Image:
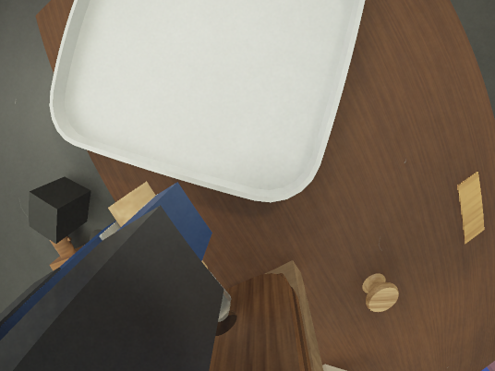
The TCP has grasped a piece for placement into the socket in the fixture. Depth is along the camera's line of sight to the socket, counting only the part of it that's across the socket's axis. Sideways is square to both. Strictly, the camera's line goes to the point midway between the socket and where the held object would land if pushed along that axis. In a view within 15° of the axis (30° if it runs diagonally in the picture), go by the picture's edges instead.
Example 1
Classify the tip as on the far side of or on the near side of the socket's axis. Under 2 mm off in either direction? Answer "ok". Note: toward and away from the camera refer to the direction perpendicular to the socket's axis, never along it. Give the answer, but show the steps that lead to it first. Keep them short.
Tip at (222, 315), socket at (222, 322)
Gap along the axis ≈ 0.2 mm
Pushed straight in, it lands at (222, 316)
Its miss has a component of 5.1 px to the far side
Scale that way ≈ 1.17 px/mm
Offset = 5.1 / 1.17 = 4.4 mm
=> far side
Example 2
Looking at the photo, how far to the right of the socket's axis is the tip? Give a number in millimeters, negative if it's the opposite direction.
+2.2
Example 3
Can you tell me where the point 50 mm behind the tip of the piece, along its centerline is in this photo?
(153, 233)
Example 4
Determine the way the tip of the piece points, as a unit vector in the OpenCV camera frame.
[0.51, 0.84, 0.16]
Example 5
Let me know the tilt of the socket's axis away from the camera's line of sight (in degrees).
57°
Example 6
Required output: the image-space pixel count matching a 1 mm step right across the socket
2.1
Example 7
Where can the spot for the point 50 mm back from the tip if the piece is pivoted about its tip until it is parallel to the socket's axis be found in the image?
(153, 233)
